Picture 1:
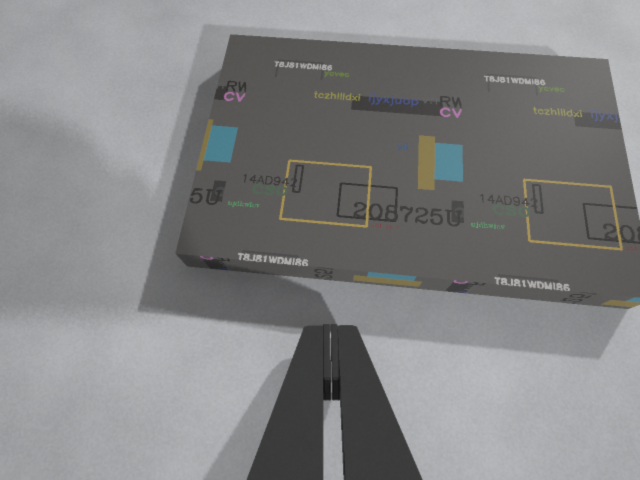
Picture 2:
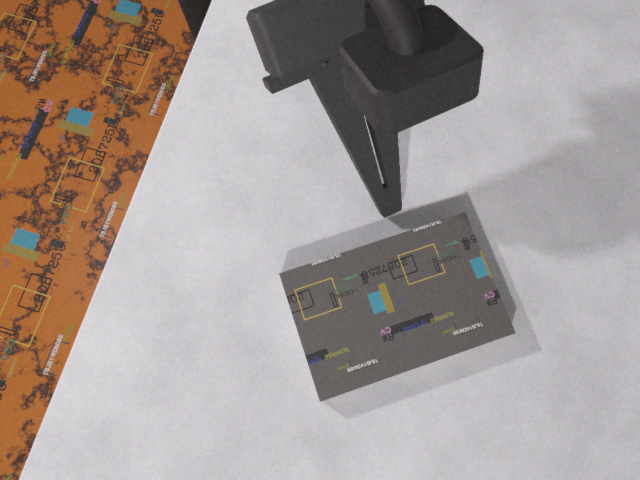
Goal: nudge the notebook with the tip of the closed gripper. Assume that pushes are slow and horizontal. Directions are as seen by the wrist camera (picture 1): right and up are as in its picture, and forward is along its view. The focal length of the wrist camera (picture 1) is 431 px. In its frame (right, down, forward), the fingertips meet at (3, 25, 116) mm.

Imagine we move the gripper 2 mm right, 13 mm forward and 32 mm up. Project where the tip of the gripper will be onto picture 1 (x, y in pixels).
(334, 216)

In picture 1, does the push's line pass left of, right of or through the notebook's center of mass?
Left of it

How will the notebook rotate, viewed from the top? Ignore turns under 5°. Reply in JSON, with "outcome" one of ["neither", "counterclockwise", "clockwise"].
{"outcome": "clockwise"}
